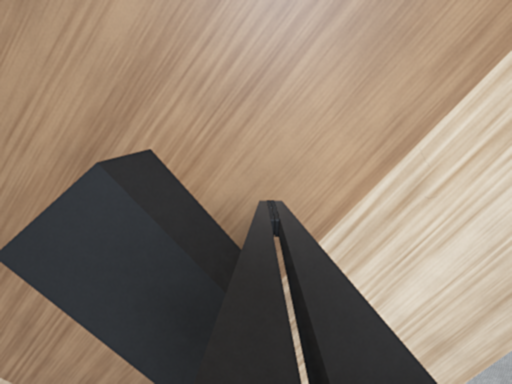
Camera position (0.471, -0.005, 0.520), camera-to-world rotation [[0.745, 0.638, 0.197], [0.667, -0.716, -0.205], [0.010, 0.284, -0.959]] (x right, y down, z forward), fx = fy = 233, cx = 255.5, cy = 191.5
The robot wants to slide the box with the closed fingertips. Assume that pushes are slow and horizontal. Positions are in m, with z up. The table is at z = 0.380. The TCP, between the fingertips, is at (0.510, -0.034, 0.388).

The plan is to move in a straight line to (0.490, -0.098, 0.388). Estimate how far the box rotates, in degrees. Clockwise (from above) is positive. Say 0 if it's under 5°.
0
